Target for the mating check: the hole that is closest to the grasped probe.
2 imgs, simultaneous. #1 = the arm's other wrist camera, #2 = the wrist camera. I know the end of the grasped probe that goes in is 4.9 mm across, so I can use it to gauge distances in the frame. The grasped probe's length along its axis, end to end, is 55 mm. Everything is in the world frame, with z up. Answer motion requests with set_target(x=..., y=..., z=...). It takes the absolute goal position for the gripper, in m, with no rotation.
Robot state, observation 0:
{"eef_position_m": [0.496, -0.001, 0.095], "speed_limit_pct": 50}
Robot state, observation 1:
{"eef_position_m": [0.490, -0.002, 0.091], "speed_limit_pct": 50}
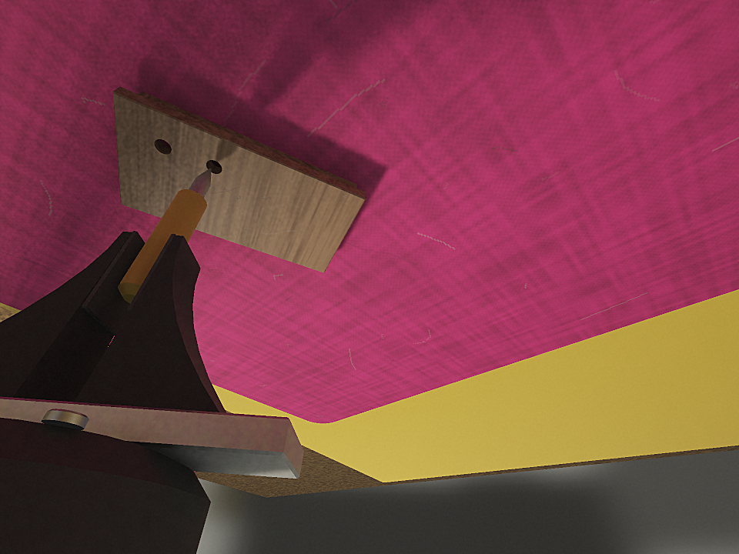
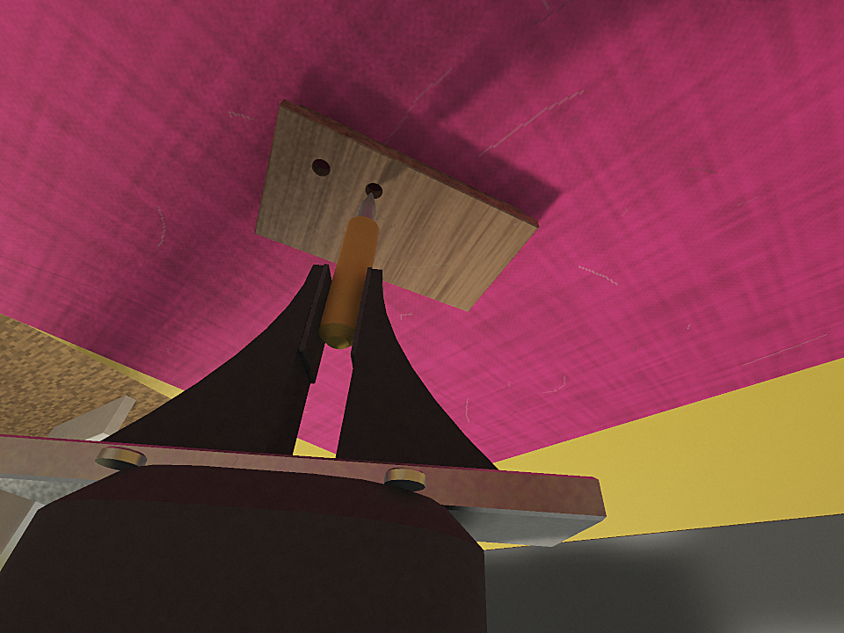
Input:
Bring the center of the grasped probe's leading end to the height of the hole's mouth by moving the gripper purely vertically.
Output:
set_target(x=0.490, y=-0.002, z=0.089)
